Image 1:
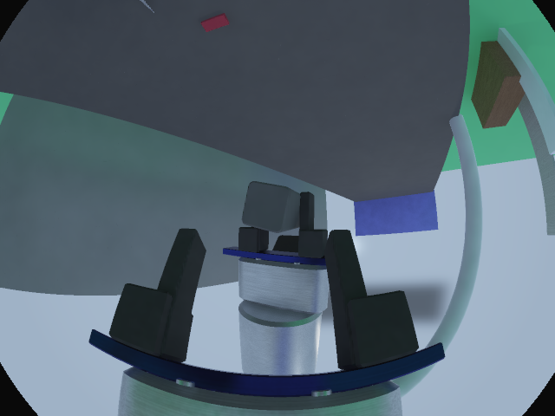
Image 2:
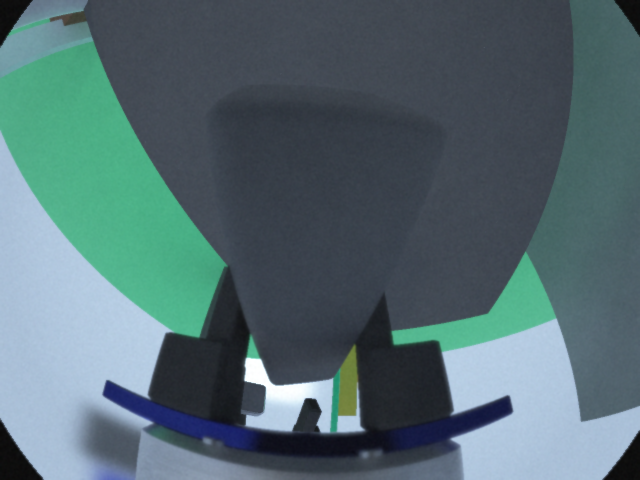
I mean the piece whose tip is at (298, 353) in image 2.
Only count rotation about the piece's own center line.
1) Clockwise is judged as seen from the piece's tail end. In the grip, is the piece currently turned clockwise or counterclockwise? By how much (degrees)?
12 deg counterclockwise

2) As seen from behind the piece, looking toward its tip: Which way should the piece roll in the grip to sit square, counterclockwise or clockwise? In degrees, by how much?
12 deg clockwise

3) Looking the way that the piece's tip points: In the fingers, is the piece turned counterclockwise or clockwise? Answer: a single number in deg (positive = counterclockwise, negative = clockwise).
12

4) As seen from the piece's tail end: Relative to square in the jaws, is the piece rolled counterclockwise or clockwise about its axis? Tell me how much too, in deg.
12 deg counterclockwise
